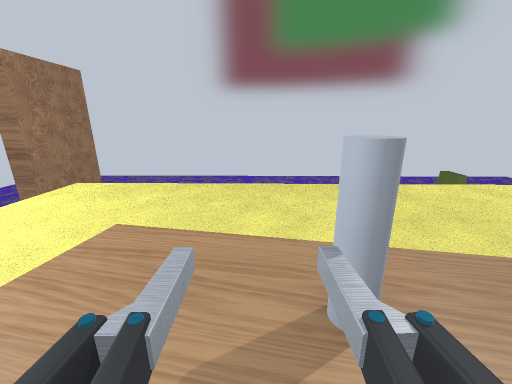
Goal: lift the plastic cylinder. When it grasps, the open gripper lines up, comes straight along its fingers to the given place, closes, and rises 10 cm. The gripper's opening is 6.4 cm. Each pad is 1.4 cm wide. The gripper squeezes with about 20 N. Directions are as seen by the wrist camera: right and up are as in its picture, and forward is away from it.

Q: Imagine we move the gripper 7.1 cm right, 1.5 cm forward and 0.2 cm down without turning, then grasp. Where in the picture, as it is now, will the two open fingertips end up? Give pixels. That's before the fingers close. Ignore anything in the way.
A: (324, 254) and (434, 254)

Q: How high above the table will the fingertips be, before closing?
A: 5.3 cm

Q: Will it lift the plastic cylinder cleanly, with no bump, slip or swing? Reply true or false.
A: false

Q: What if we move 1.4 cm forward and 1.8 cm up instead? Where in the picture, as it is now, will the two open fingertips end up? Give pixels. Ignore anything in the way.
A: (200, 220) and (311, 220)

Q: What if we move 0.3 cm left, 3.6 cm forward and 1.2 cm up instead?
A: (203, 225) and (299, 225)
